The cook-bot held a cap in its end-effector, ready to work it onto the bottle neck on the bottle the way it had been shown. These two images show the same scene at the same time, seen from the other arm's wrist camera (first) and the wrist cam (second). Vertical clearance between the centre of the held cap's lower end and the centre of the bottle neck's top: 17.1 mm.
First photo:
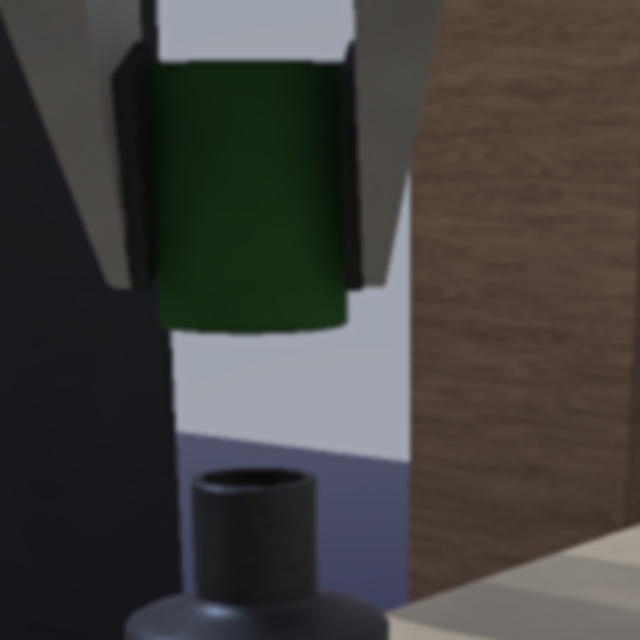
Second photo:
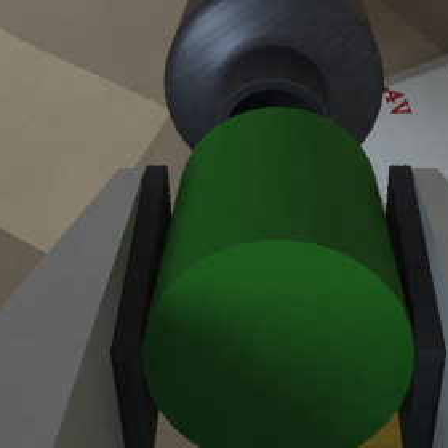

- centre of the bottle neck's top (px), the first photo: x=253, y=477
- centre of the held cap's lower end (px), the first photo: x=254, y=324
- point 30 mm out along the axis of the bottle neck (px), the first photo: x=245, y=202
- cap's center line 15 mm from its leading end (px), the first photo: x=250, y=181
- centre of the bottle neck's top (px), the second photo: x=273, y=134
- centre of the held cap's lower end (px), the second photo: x=278, y=198
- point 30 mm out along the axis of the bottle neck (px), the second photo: x=271, y=263
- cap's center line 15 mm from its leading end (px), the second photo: x=278, y=275
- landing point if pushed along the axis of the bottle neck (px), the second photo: x=278, y=134
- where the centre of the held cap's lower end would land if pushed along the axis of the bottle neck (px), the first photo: x=258, y=477

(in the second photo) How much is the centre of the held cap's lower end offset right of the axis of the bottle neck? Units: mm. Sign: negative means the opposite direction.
0.6
